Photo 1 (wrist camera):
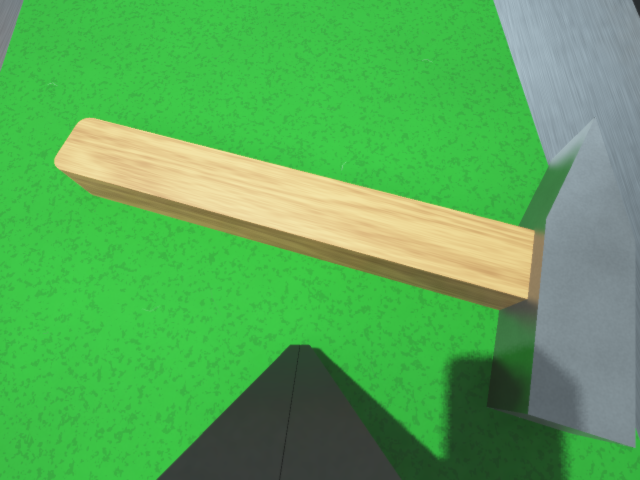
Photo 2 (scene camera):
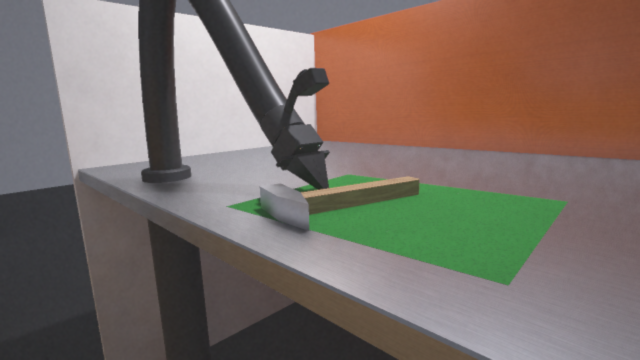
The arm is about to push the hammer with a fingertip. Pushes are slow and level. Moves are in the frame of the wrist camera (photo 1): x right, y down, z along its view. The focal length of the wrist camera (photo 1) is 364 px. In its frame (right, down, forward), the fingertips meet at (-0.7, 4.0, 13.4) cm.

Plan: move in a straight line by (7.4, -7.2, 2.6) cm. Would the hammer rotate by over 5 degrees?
Yes

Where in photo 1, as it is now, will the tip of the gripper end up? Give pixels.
(471, 169)
